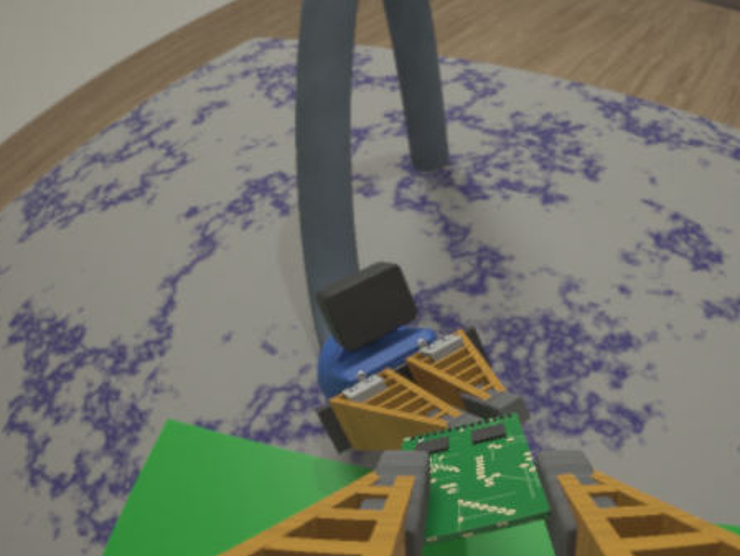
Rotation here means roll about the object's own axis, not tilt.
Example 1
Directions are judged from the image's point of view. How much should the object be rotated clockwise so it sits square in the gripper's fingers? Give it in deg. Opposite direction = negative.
14
